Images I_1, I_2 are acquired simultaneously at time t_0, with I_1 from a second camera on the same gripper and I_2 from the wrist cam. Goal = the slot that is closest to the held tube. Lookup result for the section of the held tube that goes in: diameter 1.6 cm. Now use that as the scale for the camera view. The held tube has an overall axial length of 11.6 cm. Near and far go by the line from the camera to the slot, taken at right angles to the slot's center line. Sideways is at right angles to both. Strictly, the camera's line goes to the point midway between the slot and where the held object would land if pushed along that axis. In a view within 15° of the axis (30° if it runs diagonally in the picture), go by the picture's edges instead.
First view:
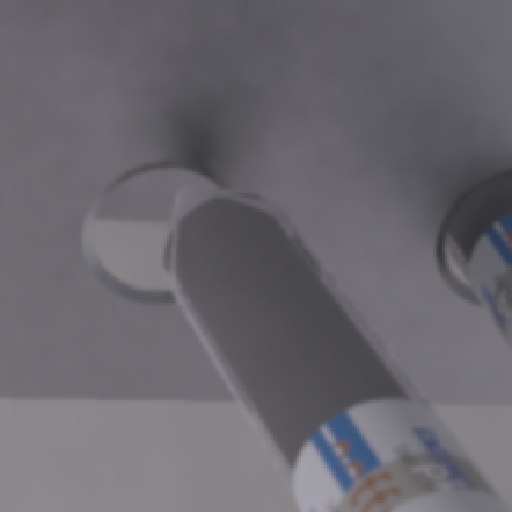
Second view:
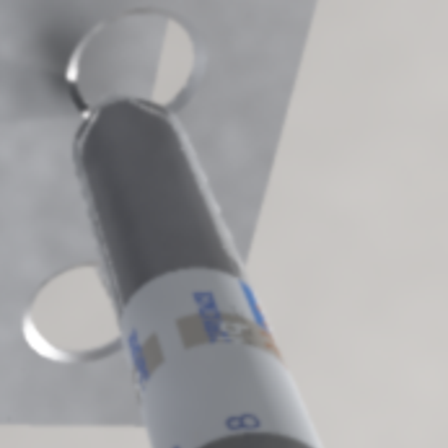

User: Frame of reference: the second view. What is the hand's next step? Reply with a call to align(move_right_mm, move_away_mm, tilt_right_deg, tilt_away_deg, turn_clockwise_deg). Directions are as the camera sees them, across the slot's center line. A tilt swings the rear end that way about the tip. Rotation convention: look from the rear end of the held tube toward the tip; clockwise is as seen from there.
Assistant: align(5.6, -2.6, 6, 5, 0)
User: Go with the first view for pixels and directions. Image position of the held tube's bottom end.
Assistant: x=190, y=197
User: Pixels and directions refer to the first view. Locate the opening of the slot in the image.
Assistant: x=164, y=234
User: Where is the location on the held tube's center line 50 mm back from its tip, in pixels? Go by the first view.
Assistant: x=343, y=424
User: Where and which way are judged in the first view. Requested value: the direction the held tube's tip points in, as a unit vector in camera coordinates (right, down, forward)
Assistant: [-0.13, -0.48, 0.87]
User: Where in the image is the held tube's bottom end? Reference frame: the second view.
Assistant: x=113, y=103
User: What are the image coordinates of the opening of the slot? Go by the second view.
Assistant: x=136, y=70
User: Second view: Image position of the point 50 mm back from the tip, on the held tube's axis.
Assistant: x=178, y=289
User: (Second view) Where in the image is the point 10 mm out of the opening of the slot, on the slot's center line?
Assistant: x=157, y=100
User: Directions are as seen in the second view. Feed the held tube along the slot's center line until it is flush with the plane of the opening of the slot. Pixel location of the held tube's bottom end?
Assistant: x=112, y=101
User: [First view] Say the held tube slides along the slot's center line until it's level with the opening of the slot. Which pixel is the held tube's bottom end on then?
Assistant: x=190, y=196
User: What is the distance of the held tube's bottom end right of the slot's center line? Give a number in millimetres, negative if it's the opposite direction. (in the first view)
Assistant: 4.7
